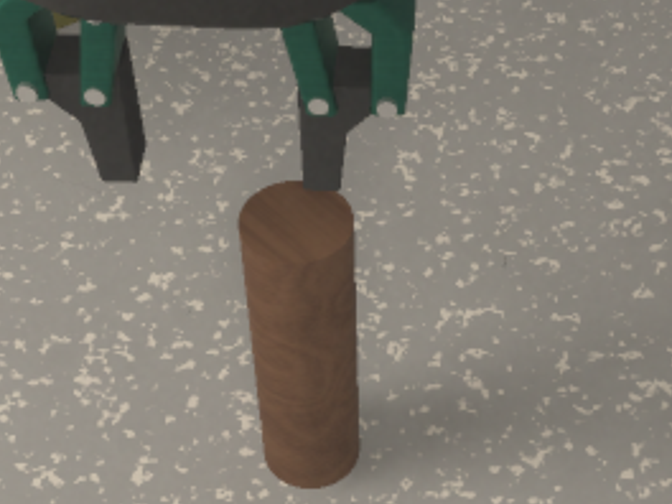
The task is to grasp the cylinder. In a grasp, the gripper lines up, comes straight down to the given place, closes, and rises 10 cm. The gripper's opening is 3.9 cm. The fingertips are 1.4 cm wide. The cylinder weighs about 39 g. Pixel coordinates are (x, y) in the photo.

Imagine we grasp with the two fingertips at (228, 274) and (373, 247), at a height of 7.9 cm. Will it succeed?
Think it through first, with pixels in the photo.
Way in: clear.
The fingers overlap it by 2.0 cm from their tips.
Width at the pads: 2.9 cm
Once gripped, the pads press on it head-on.
Weight: about 39 g
Center of mass: (304, 345), 0.5 cm horizontally from the middle of where it's gripped
The pads can hold that.
Answer: Yes
